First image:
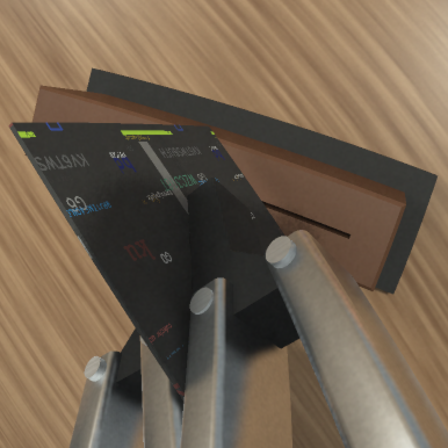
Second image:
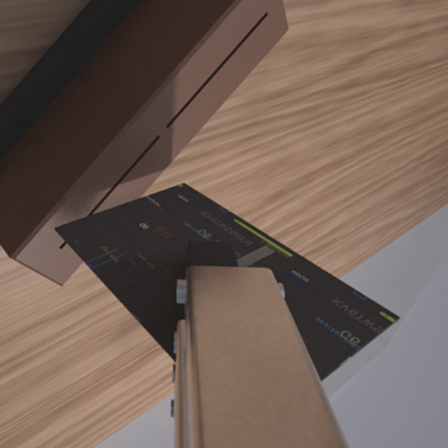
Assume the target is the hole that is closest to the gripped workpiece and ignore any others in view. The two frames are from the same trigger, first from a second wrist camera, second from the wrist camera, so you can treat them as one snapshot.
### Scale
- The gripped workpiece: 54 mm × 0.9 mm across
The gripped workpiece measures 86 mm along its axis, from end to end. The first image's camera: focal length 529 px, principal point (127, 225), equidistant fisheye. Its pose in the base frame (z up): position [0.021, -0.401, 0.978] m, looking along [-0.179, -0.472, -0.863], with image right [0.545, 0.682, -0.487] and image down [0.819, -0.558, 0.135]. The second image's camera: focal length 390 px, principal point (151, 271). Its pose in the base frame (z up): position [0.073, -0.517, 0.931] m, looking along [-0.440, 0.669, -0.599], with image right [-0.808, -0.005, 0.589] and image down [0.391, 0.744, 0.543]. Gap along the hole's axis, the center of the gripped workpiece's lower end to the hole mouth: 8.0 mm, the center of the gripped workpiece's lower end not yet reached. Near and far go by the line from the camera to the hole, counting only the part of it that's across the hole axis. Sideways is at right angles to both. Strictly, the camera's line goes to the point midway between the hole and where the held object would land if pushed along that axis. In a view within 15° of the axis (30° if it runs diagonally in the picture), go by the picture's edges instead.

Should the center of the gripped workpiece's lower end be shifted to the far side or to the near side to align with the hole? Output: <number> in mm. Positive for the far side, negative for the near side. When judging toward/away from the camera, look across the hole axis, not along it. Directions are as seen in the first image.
0.9
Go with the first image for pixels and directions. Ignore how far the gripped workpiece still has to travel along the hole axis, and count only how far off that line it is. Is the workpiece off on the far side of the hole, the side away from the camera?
No
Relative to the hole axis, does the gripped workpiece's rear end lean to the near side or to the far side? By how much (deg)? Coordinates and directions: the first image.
far side, 1°
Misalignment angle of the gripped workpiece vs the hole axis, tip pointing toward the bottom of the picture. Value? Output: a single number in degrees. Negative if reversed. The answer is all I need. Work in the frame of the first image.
-1
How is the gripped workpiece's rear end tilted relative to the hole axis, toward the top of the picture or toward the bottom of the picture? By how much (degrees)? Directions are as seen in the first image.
down, 1°
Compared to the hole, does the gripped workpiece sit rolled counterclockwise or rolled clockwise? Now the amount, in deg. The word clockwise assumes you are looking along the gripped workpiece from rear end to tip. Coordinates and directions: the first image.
clockwise, 36°
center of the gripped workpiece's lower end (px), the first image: (260, 201)
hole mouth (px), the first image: (266, 204)
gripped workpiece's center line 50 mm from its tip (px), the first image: (195, 229)
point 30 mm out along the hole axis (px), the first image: (237, 216)
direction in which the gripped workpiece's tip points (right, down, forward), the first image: [0.49, -0.16, 0.86]
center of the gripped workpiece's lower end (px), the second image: (124, 203)
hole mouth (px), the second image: (109, 192)
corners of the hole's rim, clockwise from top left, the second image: (156, 136), (158, 139), (63, 247), (60, 245)
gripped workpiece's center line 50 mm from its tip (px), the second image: (221, 281)
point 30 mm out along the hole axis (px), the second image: (159, 232)
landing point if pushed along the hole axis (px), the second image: (112, 194)
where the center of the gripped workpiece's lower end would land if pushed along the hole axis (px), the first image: (267, 199)
